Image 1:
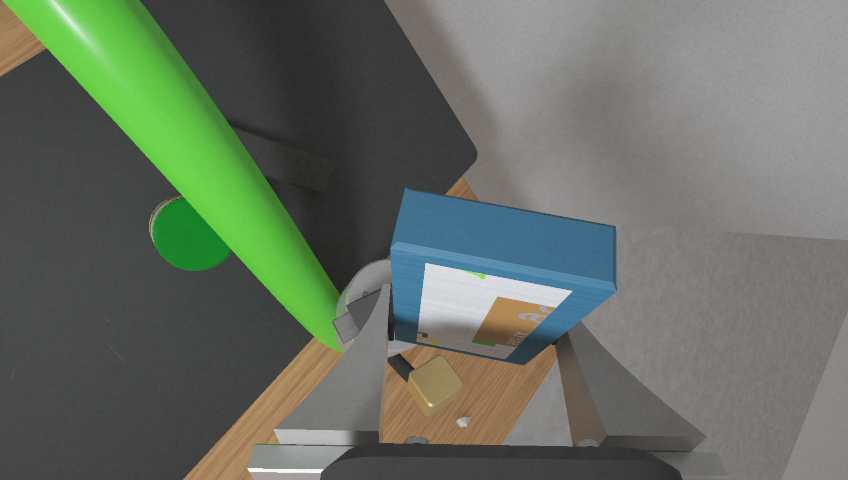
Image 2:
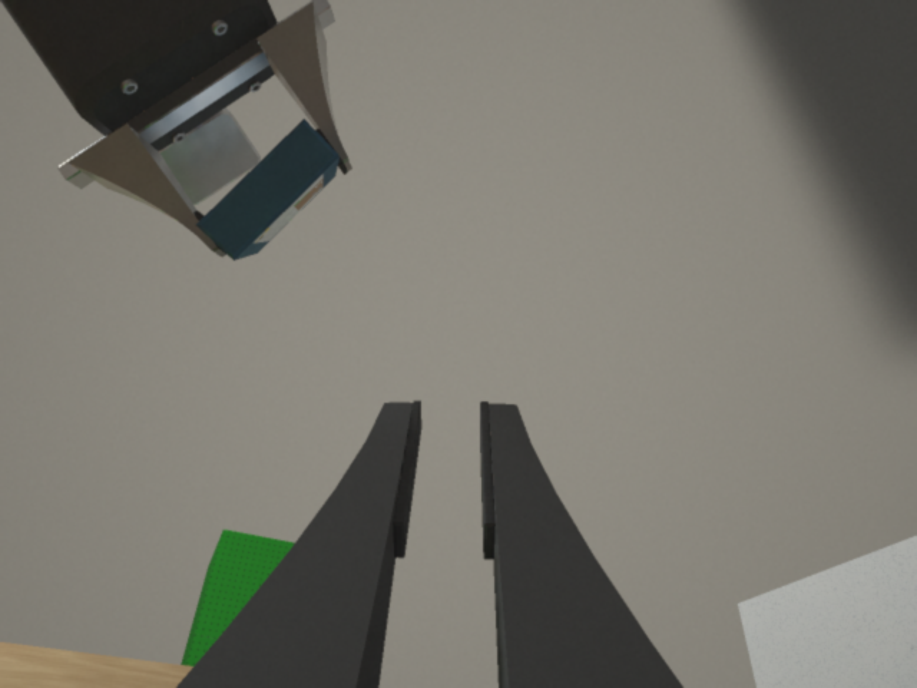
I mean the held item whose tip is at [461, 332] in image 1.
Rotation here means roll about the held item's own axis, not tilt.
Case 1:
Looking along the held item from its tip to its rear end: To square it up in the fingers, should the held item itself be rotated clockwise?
yes

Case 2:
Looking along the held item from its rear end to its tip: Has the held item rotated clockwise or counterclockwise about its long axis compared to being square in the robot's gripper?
clockwise

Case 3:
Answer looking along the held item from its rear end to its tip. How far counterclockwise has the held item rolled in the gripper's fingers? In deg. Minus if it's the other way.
-10
